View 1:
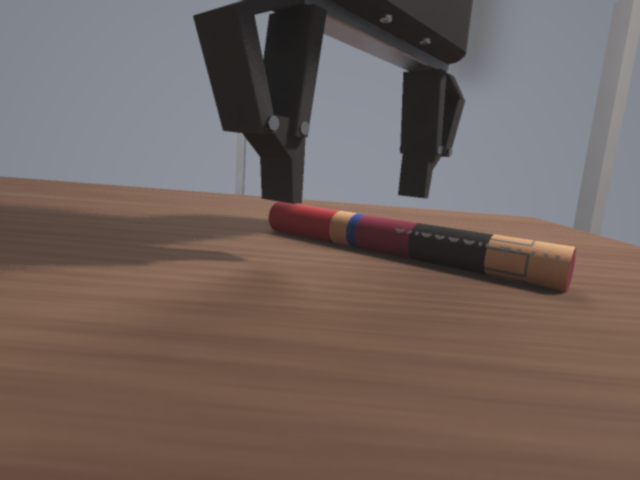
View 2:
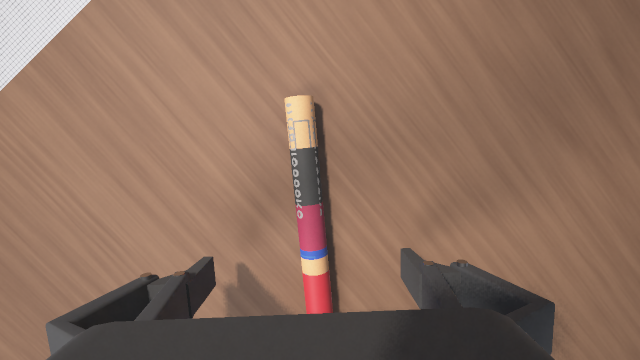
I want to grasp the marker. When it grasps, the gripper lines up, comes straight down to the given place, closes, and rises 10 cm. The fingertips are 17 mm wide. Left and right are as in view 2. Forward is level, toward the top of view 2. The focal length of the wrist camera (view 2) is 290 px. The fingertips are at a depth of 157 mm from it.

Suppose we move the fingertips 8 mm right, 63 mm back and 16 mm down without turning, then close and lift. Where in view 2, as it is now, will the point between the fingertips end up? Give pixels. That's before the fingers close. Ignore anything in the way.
(322, 351)

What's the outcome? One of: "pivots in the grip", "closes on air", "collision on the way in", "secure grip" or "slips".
closes on air
